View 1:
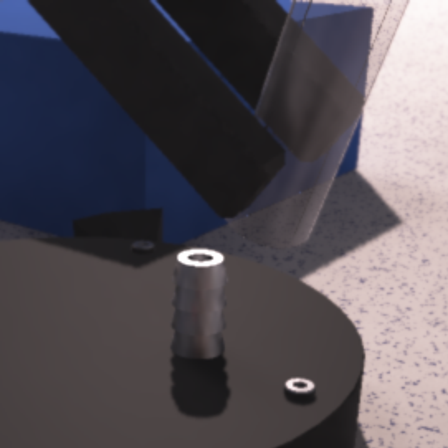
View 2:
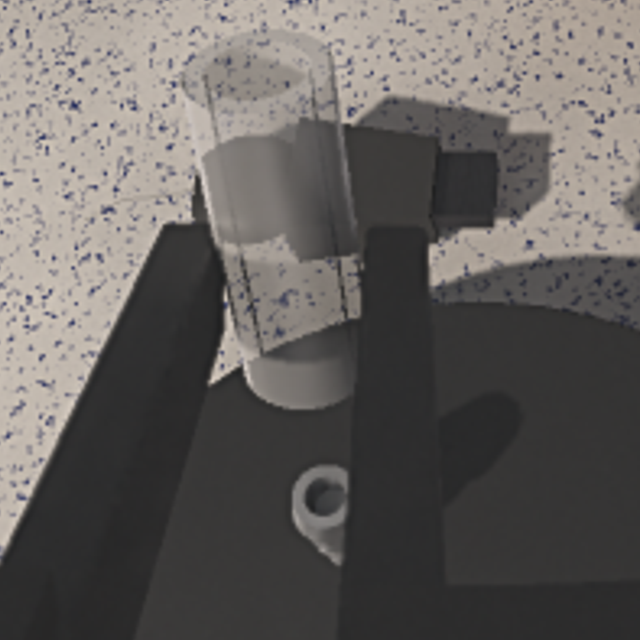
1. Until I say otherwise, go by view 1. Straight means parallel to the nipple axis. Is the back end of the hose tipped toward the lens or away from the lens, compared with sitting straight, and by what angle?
Toward the lens, 17°

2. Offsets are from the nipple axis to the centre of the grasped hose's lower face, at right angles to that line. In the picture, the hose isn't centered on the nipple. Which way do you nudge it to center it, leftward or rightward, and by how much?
Leftward, 10.7 mm

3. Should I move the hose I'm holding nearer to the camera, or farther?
I should move it farther.

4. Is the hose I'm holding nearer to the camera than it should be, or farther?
It's nearer than it should be.

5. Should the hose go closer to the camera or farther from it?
Farther

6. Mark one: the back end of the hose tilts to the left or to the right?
right
